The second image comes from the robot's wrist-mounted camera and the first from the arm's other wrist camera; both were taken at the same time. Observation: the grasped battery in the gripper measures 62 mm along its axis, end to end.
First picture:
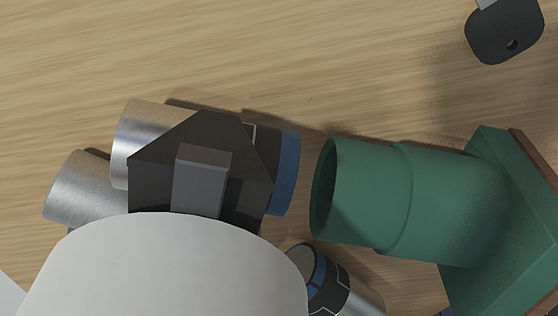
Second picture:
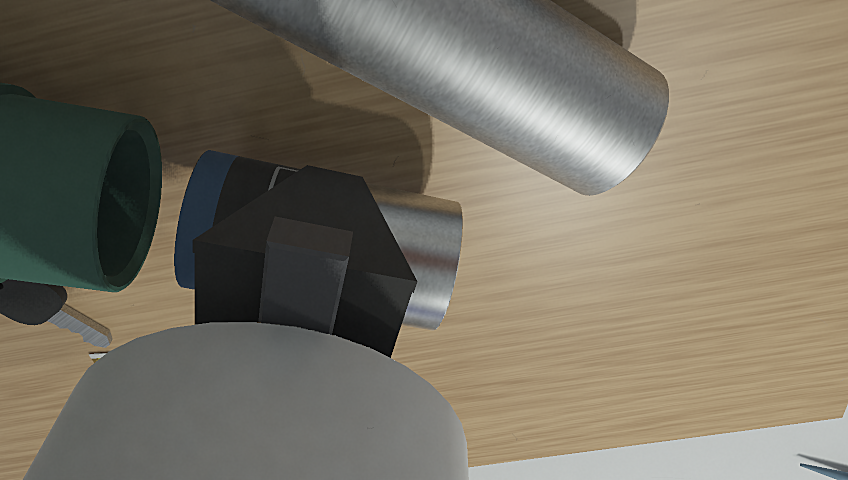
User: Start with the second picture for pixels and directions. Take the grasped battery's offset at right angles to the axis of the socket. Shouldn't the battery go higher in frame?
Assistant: Yes
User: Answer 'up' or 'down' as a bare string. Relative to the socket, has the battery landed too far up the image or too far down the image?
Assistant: down
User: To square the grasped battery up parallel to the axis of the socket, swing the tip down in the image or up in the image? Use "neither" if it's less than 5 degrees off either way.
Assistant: neither
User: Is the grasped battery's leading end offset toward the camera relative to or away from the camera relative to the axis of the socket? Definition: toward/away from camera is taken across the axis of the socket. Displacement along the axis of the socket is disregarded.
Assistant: Away
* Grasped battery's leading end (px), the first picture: (289, 174)
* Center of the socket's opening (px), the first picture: (322, 186)
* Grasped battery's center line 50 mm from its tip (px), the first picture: (156, 149)
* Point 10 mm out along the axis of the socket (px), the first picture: (296, 182)
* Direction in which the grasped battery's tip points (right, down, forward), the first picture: [0.97, 0.19, 0.16]
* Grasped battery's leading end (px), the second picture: (196, 218)
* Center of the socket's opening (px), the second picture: (133, 204)
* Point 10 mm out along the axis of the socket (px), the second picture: (178, 211)
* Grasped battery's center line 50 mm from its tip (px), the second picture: (402, 257)
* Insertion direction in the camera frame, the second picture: [-0.98, -0.15, -0.15]
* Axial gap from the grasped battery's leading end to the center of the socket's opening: 14 mm
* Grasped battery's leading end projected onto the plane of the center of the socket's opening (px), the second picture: (136, 209)
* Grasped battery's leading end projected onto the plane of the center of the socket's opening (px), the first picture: (323, 180)
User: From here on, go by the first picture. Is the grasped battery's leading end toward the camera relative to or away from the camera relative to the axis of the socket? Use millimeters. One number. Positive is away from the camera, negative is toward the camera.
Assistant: -1
